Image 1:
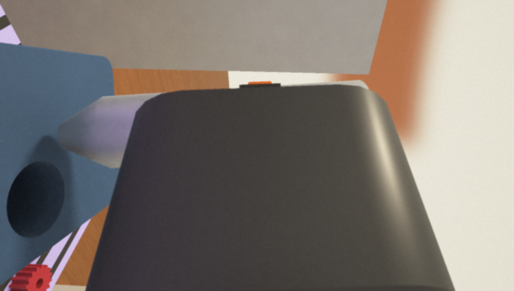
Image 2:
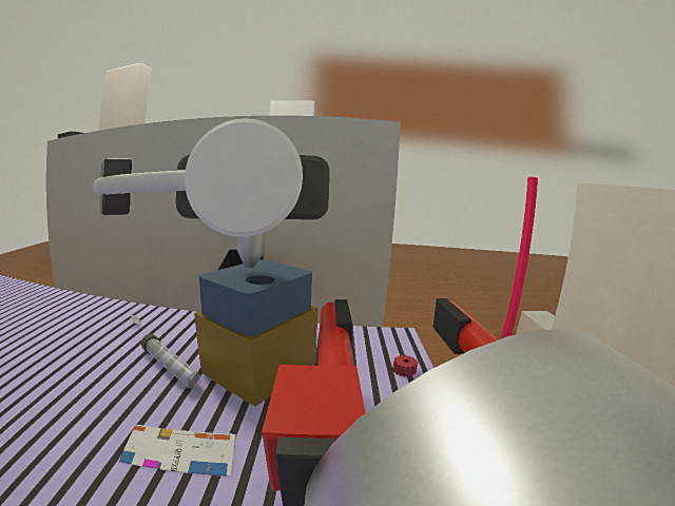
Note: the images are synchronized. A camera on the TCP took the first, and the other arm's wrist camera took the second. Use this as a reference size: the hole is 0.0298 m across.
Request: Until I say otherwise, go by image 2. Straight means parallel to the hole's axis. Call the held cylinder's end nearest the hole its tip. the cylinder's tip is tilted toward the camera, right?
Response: yes
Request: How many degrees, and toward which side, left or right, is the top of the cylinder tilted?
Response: 5 degrees, right
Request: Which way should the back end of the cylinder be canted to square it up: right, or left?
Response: It should be canted left.
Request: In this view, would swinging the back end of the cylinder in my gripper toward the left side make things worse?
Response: No
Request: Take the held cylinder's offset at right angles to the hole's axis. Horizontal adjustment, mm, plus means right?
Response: 10.8 mm
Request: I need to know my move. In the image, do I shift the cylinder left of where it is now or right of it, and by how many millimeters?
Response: Right of it, 10.8 mm
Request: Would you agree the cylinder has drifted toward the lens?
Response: No
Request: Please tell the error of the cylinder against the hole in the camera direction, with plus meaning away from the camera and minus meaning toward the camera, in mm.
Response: +22.8 mm
